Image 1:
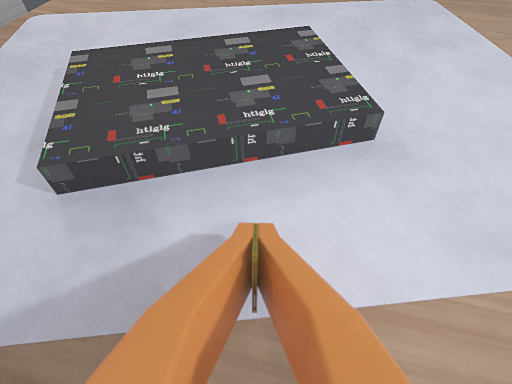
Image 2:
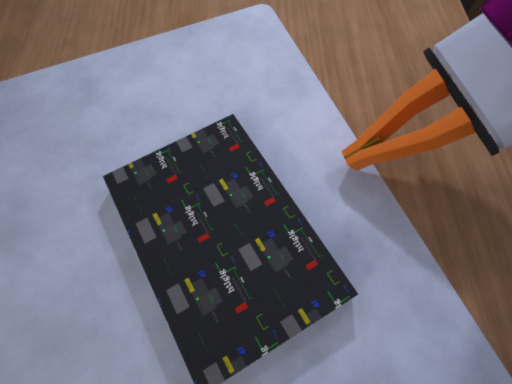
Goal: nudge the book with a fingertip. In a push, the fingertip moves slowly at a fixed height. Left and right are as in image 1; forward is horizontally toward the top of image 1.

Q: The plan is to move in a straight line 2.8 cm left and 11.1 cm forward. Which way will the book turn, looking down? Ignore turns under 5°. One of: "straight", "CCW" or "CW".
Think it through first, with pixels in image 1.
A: The push goes from [255, 246] to [216, 109].
In image 1, it goes mostly up.
The center of mass is at [210, 91].
The push's line passes through the center of mass.
Pushing up, through the center of mass, slides it with almost no turn.
Answer: straight
